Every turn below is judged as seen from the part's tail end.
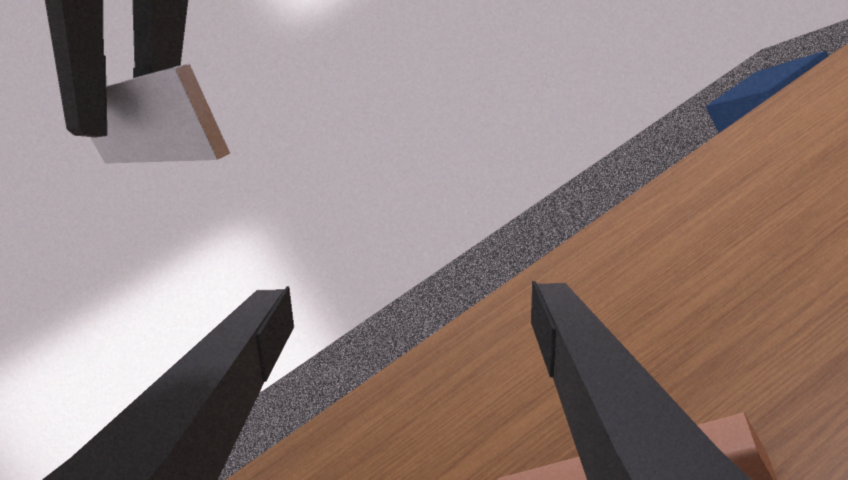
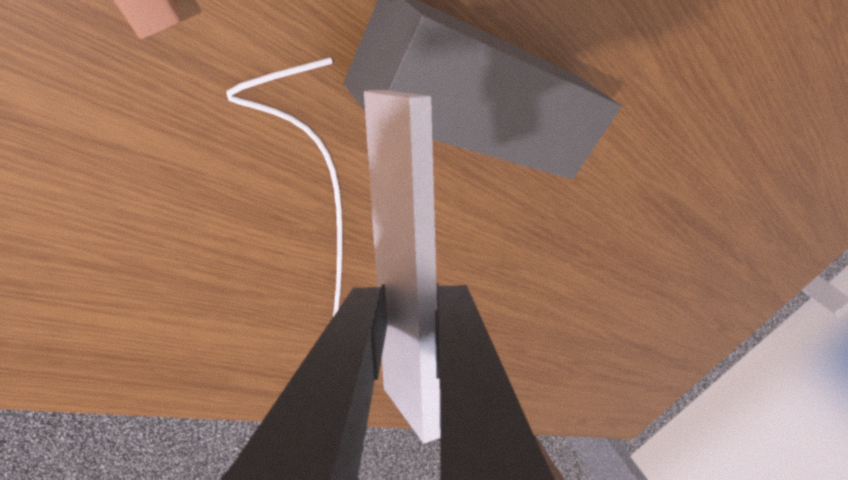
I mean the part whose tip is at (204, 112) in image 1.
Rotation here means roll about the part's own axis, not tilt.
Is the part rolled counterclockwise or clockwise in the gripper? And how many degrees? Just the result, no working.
27 degrees clockwise
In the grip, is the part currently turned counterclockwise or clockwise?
Clockwise
